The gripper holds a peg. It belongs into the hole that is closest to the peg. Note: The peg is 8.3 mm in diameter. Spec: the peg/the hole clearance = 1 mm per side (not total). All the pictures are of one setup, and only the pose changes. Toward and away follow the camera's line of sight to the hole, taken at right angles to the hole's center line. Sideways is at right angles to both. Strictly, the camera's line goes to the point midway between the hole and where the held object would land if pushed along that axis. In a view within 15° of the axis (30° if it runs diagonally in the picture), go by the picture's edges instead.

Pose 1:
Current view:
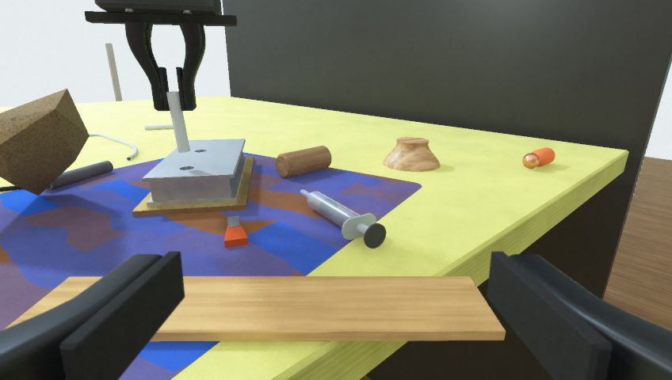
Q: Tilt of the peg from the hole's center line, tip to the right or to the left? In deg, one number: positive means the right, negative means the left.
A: 3
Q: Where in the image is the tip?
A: x=184, y=151
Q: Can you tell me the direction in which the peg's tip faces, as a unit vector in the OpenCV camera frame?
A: [0.06, 0.94, 0.33]

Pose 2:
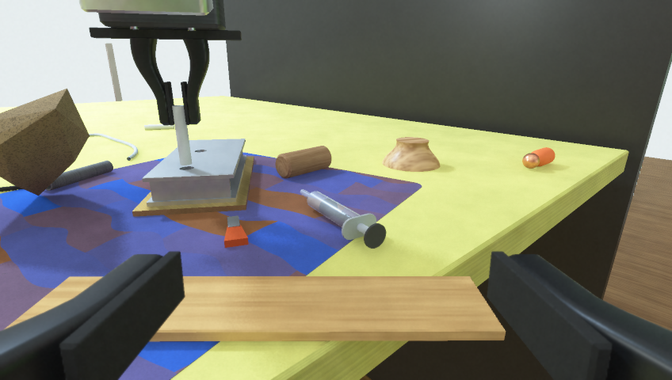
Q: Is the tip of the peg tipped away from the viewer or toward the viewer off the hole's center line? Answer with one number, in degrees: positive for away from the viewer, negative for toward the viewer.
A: 0
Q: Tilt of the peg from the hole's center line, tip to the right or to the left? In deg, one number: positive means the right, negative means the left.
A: 0
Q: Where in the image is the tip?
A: x=186, y=163
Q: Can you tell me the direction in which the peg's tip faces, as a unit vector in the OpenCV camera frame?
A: [0.00, 0.95, 0.33]

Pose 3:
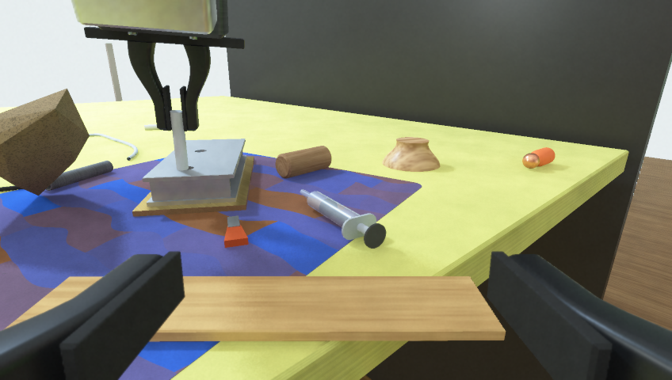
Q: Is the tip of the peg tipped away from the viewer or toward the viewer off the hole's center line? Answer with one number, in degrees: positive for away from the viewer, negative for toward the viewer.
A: 8
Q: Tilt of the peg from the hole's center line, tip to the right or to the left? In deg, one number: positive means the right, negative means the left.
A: -1
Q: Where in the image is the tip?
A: x=182, y=168
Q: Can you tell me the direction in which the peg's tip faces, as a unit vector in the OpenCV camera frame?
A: [-0.08, 0.90, 0.43]

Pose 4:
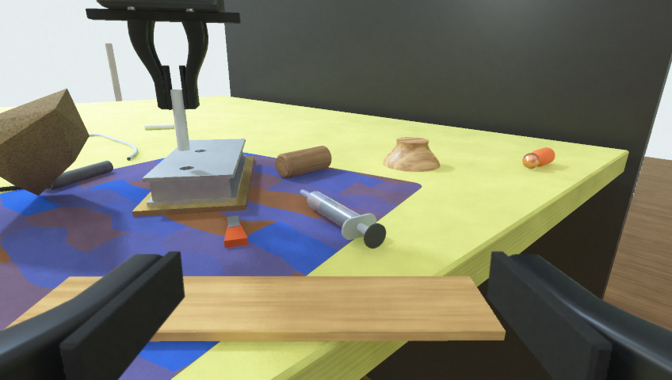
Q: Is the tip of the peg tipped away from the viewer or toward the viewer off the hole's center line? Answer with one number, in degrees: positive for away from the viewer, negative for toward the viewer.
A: 1
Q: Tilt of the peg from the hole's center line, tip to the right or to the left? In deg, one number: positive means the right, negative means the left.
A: -1
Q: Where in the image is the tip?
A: x=183, y=149
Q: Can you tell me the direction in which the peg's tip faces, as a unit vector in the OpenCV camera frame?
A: [-0.03, 0.94, 0.34]

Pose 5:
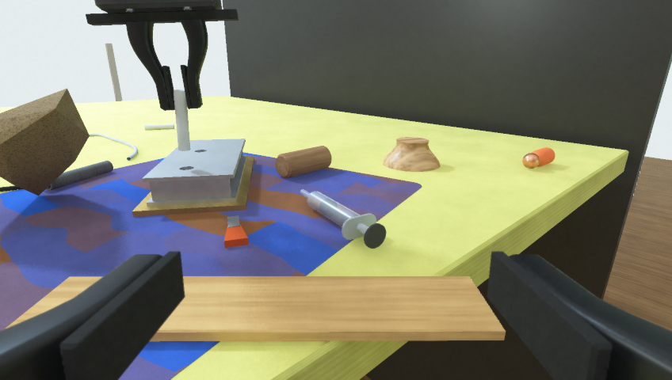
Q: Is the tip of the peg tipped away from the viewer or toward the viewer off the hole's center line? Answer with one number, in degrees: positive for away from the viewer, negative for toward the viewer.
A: 3
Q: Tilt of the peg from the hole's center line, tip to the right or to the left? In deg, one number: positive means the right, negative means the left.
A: -3
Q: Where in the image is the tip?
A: x=184, y=149
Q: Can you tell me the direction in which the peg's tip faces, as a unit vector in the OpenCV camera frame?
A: [-0.07, 0.93, 0.35]

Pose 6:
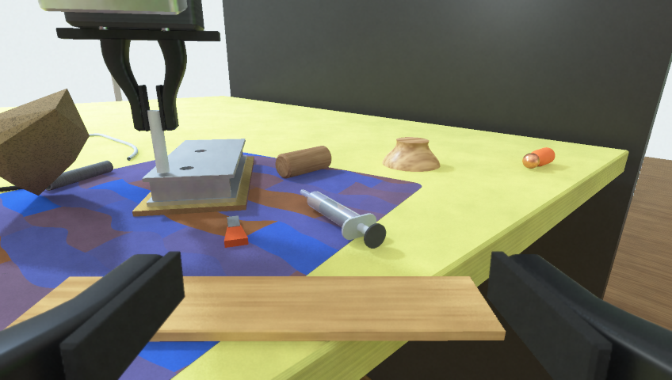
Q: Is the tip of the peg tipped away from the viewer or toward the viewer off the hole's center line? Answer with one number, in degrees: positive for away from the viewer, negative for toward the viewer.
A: 0
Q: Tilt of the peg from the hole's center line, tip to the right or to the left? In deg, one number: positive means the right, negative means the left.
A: 0
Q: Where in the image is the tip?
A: x=163, y=171
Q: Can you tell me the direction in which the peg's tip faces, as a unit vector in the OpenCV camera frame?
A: [0.00, 0.95, 0.33]
